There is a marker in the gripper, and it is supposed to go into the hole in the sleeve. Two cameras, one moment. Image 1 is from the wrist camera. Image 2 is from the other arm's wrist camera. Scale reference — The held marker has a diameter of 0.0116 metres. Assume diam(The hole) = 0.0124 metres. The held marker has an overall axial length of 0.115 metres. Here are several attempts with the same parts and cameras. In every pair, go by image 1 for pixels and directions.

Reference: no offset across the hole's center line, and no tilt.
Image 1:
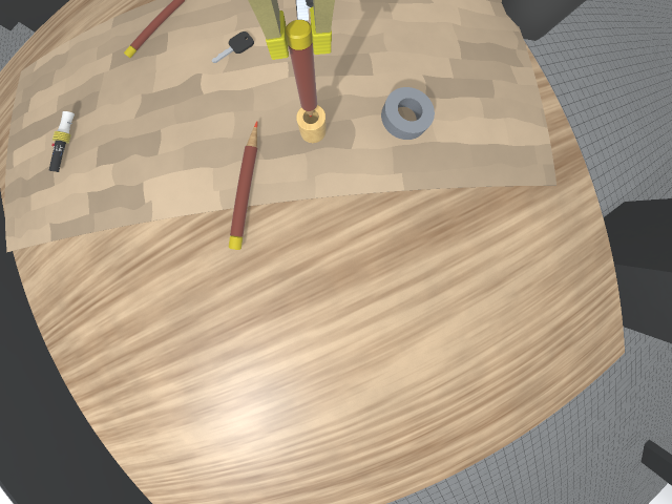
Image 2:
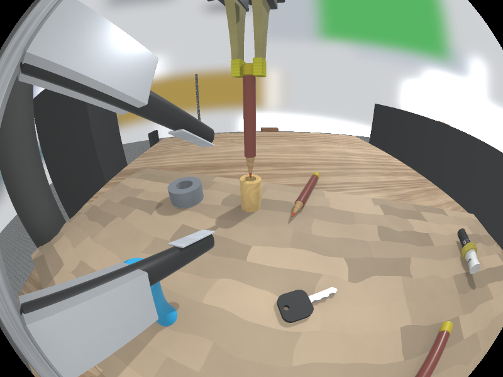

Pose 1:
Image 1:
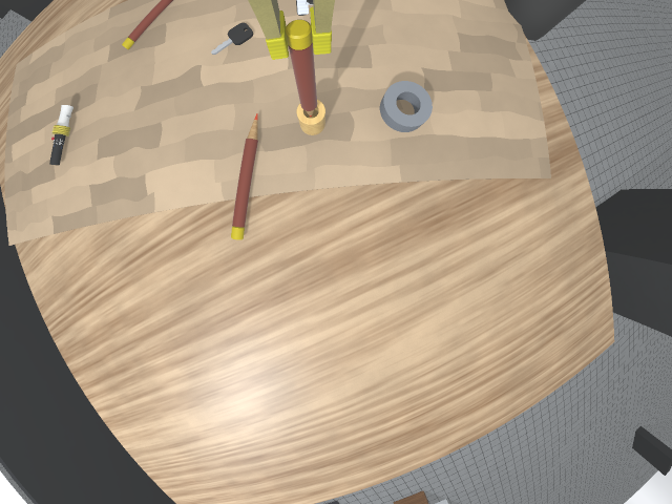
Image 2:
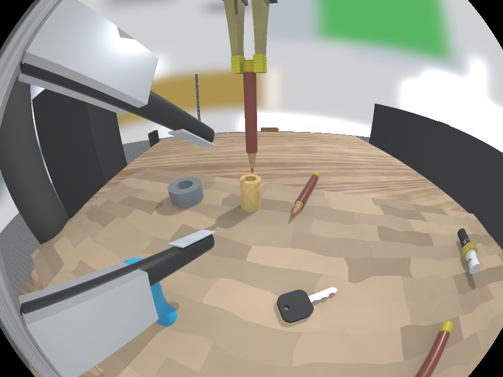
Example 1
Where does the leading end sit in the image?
(310, 116)
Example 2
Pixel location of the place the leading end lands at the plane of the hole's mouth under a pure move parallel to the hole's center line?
(311, 117)

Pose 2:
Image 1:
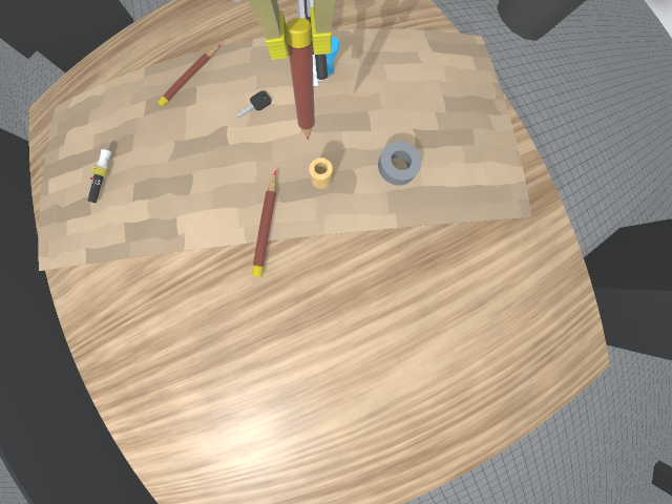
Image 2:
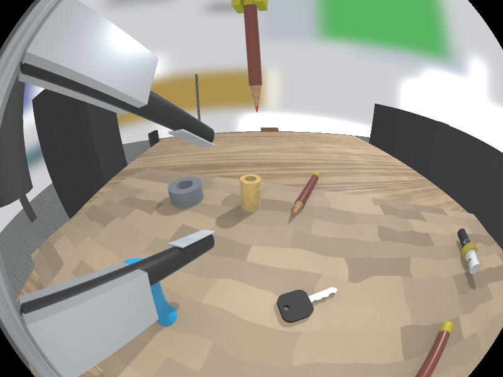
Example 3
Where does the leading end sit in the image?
(307, 139)
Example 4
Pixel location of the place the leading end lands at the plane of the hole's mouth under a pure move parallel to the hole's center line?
(313, 168)

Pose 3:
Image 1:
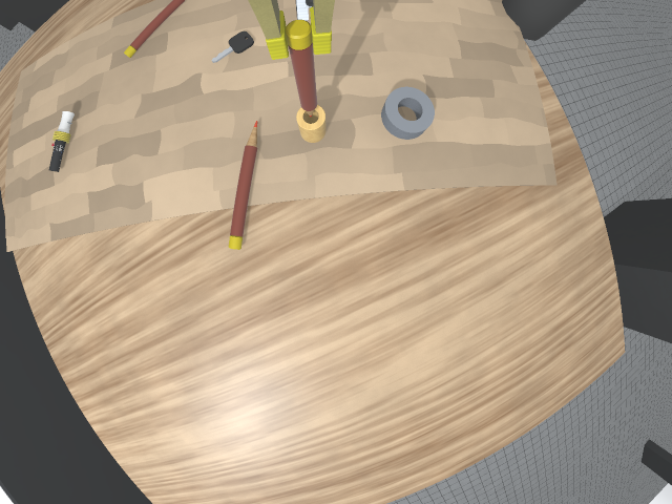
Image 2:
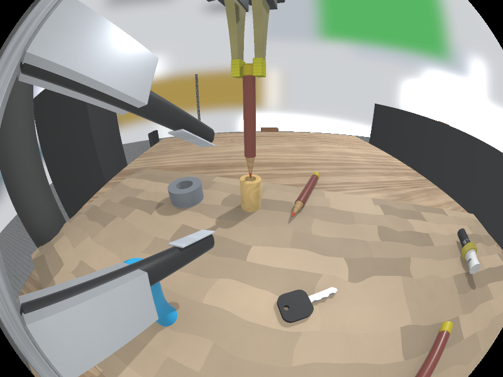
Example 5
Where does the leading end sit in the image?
(310, 116)
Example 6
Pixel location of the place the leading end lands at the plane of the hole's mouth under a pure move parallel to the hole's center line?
(310, 116)

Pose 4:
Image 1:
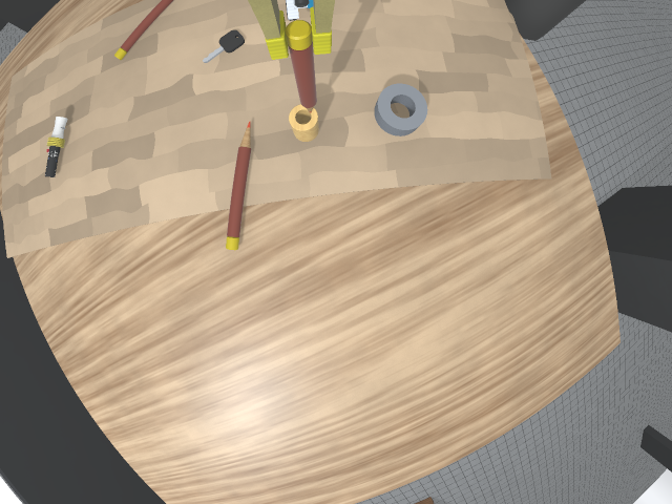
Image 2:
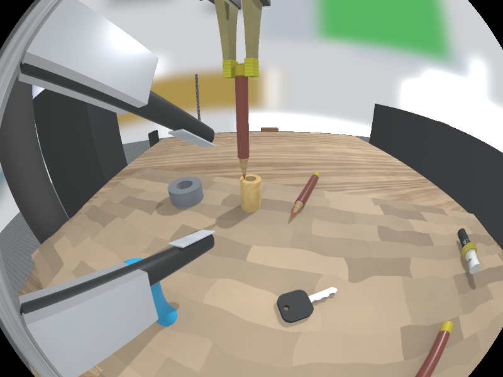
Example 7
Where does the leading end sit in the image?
(310, 112)
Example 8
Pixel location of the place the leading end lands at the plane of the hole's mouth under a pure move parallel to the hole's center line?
(310, 112)
